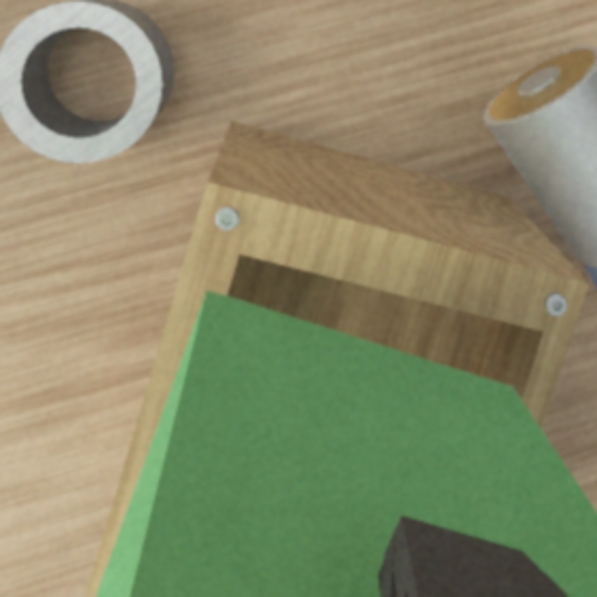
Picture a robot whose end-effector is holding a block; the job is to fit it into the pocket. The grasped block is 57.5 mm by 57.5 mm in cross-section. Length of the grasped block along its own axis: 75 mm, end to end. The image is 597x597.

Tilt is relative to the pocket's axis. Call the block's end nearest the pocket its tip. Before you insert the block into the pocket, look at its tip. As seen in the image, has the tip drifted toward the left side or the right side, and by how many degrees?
The left side, 2 degrees
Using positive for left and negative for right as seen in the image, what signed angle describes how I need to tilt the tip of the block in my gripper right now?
-2°
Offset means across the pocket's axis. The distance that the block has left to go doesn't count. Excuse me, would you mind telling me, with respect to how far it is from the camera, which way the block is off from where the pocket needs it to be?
Too near the camera
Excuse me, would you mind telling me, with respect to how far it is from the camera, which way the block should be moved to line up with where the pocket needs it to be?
Farther from the camera
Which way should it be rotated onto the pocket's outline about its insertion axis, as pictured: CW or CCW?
CCW
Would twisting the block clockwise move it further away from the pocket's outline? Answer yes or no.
Yes
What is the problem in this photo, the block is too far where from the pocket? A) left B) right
A
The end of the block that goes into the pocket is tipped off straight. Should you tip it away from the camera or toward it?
toward
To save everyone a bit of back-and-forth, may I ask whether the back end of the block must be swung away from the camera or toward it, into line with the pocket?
Away
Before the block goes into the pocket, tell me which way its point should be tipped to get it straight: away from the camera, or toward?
Toward
